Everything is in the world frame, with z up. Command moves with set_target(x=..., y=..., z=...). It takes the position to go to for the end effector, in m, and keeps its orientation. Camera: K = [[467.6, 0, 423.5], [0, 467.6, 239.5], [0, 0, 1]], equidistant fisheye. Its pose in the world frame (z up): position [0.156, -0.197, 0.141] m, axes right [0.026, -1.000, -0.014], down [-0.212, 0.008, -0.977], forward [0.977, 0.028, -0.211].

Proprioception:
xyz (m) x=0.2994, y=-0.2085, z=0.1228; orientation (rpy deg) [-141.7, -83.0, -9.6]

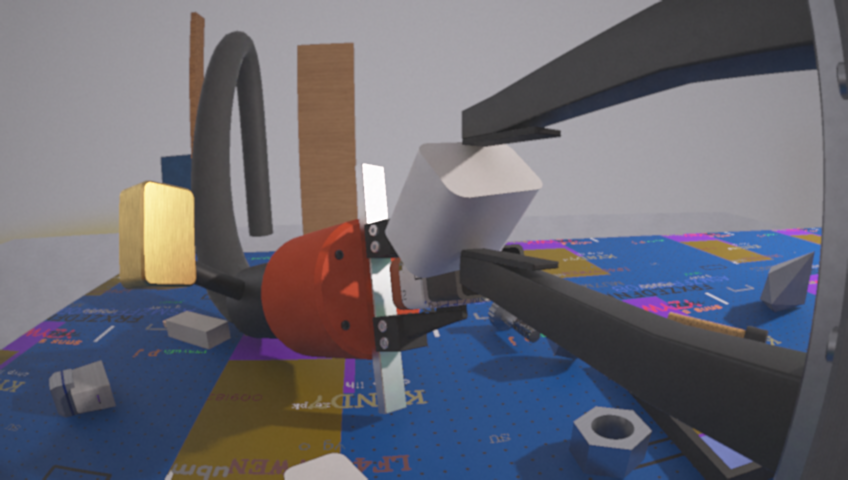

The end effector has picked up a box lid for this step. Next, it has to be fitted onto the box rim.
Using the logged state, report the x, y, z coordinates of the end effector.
x=0.2994, y=-0.2085, z=0.1228

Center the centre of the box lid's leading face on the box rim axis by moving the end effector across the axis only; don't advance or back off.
set_target(x=0.3081, y=-0.2312, z=0.1115)
